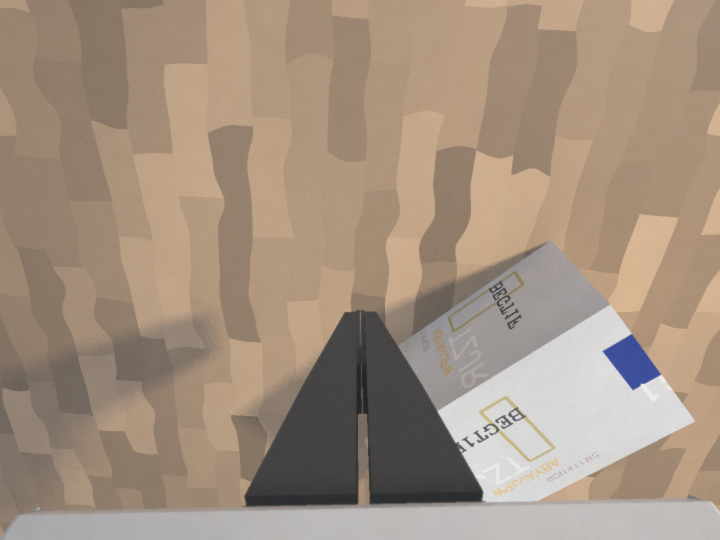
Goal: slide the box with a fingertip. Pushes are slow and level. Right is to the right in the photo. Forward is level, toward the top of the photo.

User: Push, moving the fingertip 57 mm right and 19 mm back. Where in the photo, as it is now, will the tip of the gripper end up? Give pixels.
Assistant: (536, 381)

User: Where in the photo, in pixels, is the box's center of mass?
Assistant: (526, 380)

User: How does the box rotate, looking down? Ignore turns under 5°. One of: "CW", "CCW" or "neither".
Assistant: CW

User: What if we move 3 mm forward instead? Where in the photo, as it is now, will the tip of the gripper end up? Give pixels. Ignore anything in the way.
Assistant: (360, 326)

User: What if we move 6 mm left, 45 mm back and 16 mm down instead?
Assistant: (344, 406)

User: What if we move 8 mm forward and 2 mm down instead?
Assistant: (360, 308)
